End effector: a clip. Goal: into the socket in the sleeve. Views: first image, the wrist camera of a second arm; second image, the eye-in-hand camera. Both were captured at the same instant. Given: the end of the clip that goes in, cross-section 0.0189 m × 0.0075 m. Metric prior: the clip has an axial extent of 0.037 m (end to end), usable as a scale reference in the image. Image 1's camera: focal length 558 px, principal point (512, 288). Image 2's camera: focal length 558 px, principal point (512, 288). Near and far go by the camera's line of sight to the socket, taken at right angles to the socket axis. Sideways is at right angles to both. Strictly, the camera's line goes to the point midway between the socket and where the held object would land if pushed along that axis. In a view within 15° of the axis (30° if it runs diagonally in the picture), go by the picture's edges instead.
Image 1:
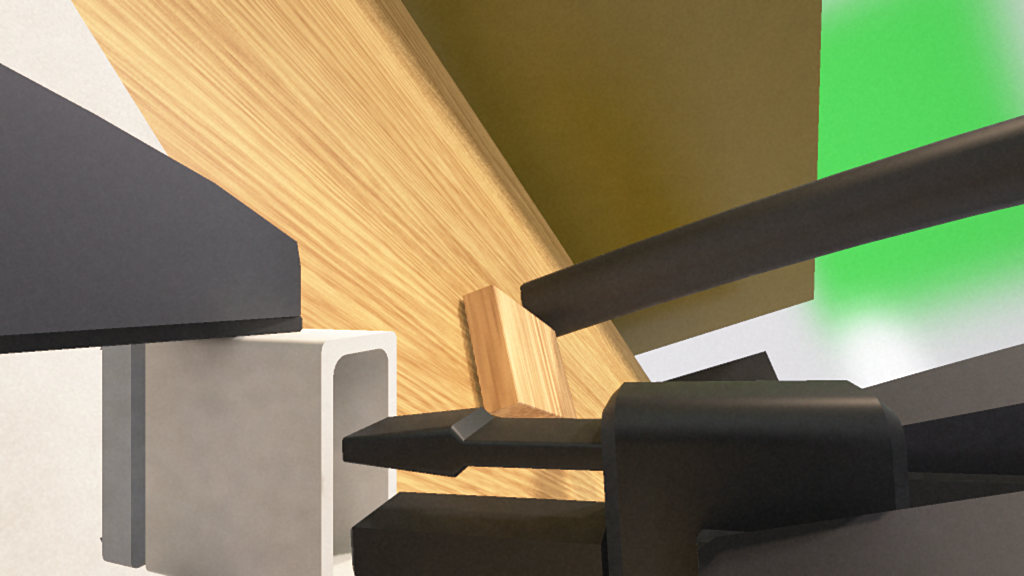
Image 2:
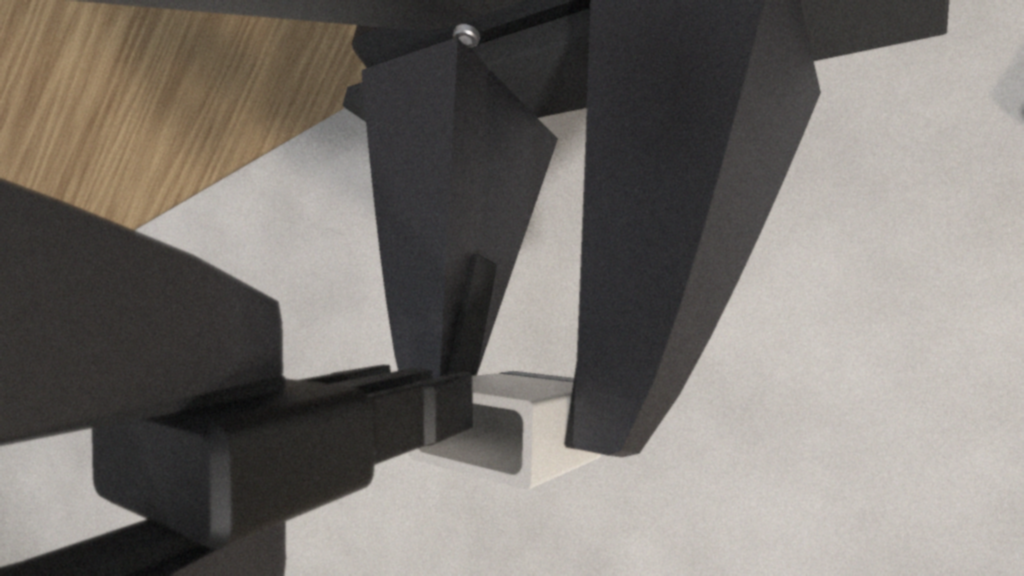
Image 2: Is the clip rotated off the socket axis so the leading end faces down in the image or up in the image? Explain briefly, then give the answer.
Leading end at (424, 394)
30 mm back along its center line: (217, 449)
If it were straight, that would be at (208, 428)
The difference has a component of 22.3 px down in the image
At about 10.38 px/mm, that's 22.3 / 10.38 = 2.1 mm
Its rear end leans asin(2.1 / 30) = 4° that way, so its leading end points up in the image
Answer: up
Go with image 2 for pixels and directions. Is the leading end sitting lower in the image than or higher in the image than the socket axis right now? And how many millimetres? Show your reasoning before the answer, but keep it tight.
Leading end at (424, 394), socket at (465, 432)
Gap along the axis ≈ 4.9 mm
Pushed straight in, it lands at (447, 390)
Its miss has a component of 44.5 px up in the image
Scale that way ≈ 6.91 px/mm
Offset = 44.5 / 6.91 = 6.4 mm
Answer: higher, 6.4 mm
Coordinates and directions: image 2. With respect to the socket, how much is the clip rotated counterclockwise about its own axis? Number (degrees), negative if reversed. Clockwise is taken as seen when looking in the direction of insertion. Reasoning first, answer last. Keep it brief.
Across its leading end, its midline runs from (424, 368) to (425, 420)
Matched to the socket, that would run from (424, 368) to (424, 420)
So it's rolled about 0°
Answer: 0
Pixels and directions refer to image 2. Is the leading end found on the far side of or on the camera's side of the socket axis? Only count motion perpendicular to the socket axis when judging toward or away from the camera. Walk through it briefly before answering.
Image 2: leading end at (424, 394), socket at (465, 432)
Image 1: leading end at (373, 530), socket at (363, 459)
Let g be the gap along the axis, d the offset away from image 2's camera, and s the offset downward in image 2
s ≈ -6.4 mm
In image 2 it looks 4.5 mm out along the axis: 0.67 g + 0.74 d + 0.04 s = 4.5
In image 1 it looks 5.4 mm across the axis (down is positive): 0.81 d - 0.59 s = 5.4
Solving: g = 4.9 mm, d = 2.0 mm
Answer: far side
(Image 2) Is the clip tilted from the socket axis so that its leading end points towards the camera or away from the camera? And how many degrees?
away, 2°
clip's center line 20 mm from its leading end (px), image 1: (622, 548)
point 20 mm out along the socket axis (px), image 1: (571, 484)
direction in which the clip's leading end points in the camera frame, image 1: [-0.96, 0.06, 0.28]
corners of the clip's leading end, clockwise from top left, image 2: (381, 364), (472, 373), (473, 428), (382, 413)
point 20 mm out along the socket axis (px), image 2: (353, 461)
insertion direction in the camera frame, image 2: [0.58, 0.04, 0.81]
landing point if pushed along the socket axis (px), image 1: (323, 522)
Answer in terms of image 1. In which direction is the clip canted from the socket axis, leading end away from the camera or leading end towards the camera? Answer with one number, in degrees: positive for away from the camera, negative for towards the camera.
-2
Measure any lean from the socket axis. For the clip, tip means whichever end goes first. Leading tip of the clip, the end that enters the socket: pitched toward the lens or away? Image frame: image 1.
Toward the lens
